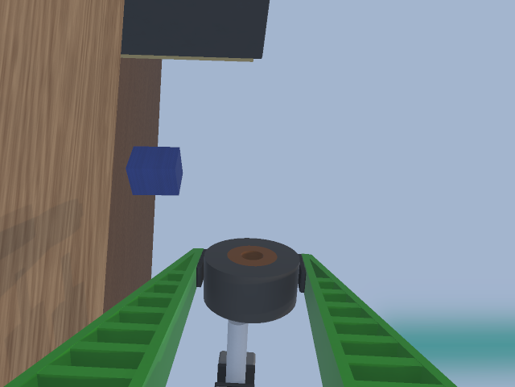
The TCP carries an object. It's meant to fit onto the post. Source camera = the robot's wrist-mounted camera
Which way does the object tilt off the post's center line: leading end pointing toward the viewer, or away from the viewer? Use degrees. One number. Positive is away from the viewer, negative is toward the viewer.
0
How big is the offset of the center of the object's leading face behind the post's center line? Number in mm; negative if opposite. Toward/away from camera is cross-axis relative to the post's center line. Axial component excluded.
-4
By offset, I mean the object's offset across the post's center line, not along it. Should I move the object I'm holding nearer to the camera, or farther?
I should move it farther.
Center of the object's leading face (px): [250, 297]
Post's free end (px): [238, 319]
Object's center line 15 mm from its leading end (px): [251, 263]
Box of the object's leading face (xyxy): [203, 276, 296, 324]
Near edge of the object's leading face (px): [249, 324]
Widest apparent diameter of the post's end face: 20 px
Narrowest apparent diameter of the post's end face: 12 px
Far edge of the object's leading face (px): [250, 276]
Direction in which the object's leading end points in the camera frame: [-0.05, 0.97, 0.24]
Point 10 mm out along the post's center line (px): [239, 298]
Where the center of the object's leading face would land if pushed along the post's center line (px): [248, 325]
